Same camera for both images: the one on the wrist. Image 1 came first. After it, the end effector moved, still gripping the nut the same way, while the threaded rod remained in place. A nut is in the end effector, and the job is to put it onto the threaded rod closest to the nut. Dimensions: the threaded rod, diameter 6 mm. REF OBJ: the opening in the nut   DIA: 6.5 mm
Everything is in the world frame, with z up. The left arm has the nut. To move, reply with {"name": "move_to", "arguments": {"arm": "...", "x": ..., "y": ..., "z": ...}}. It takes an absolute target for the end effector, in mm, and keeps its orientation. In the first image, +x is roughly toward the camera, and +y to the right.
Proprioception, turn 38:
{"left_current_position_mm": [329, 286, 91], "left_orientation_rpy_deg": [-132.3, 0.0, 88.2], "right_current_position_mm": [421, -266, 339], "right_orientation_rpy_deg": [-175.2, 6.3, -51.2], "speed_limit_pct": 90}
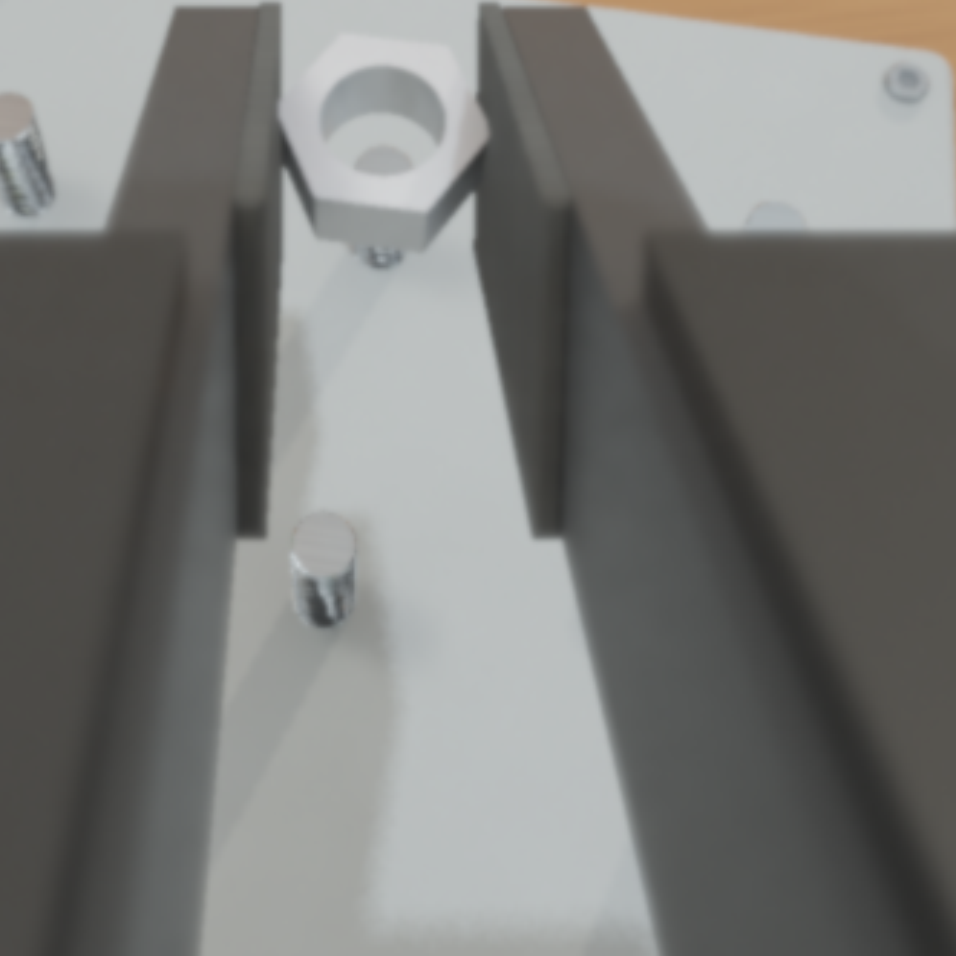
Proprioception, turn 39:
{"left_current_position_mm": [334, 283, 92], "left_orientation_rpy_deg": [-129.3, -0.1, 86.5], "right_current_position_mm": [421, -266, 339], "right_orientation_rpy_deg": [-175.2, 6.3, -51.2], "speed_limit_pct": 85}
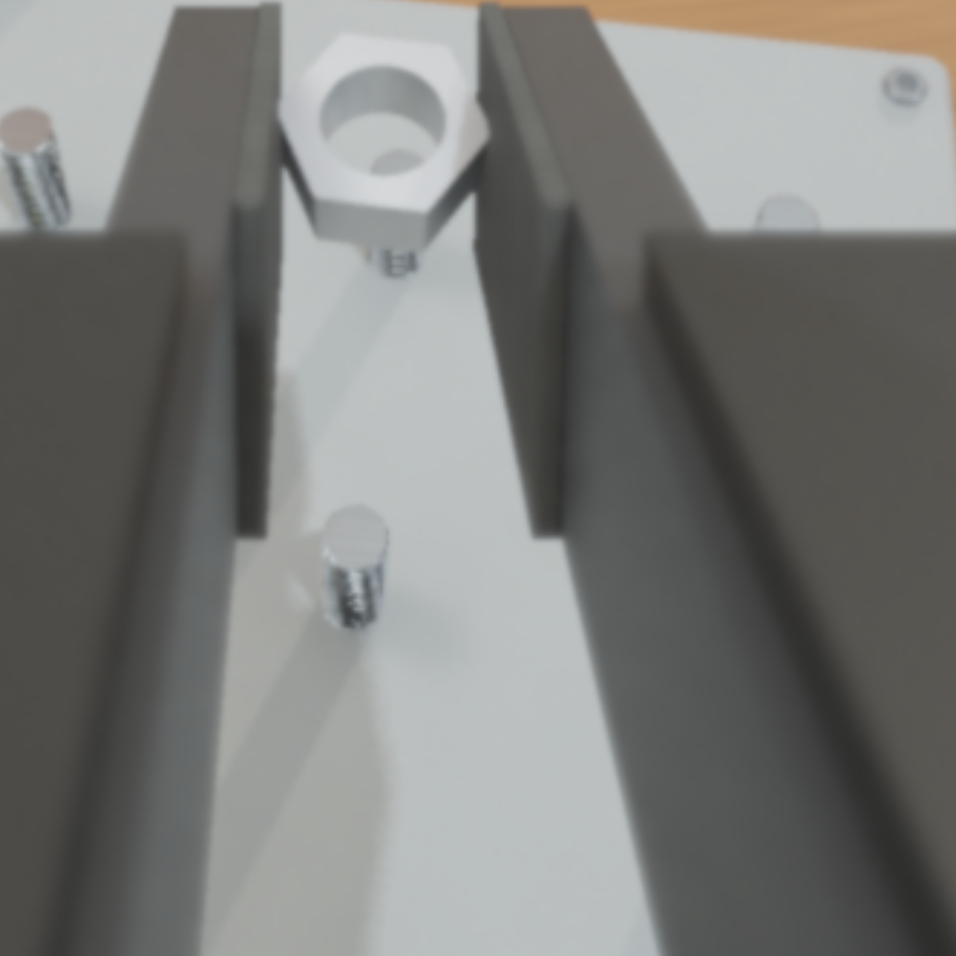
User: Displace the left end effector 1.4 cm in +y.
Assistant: {"name": "move_to", "arguments": {"arm": "left", "x": 334, "y": 297, "z": 92}}
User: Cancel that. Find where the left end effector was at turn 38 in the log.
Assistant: [329, 286, 91]
